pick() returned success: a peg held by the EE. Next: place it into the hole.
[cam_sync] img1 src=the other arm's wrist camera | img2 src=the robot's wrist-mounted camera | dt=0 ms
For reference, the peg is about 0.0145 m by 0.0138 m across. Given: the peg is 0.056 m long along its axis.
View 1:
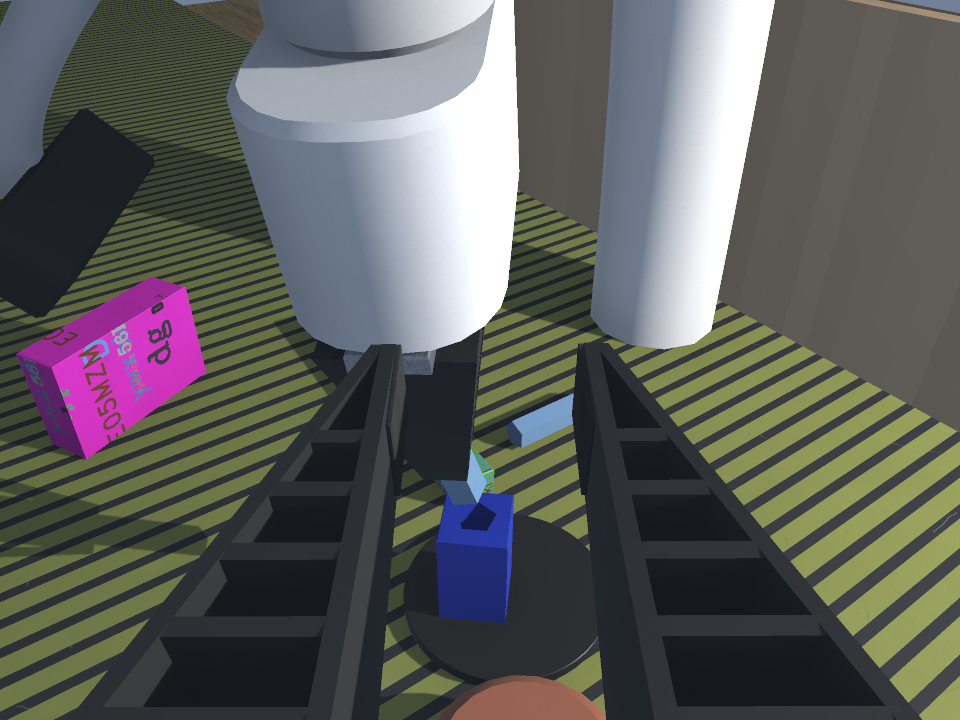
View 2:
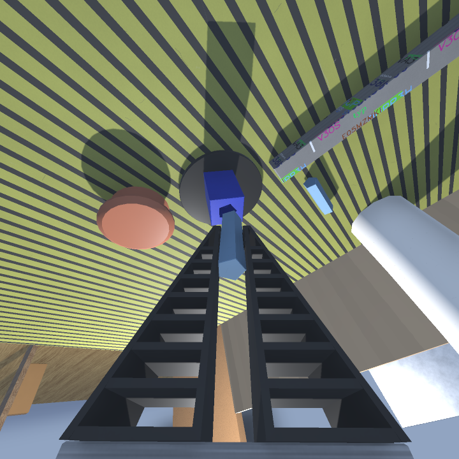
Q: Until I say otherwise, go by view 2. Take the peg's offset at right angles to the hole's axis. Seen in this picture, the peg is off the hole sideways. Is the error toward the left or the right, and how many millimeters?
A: Toward the right, 1.1 mm

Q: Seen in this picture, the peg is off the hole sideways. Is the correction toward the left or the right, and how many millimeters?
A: Toward the left, 1.1 mm

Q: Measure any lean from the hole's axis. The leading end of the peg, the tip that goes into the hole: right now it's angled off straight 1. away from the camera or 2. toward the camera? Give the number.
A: 1

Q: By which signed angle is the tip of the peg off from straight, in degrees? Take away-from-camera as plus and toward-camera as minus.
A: +17°

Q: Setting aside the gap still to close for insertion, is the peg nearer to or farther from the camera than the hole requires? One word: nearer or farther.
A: nearer

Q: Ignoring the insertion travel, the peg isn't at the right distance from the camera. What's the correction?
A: Move it farther from the camera.

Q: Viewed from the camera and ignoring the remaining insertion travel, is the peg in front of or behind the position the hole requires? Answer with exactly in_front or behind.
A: in_front

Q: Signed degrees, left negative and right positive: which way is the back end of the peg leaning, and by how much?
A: -8°
